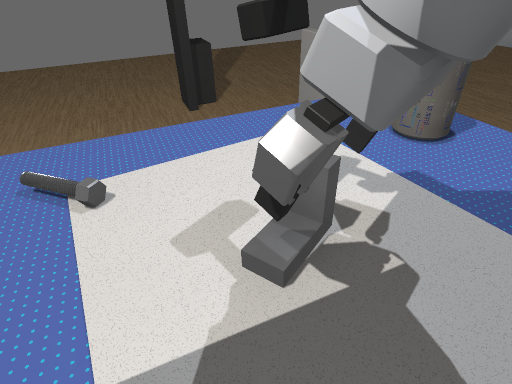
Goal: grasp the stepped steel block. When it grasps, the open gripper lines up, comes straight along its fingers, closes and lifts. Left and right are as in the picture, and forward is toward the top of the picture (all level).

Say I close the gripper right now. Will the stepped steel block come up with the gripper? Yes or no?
Yes
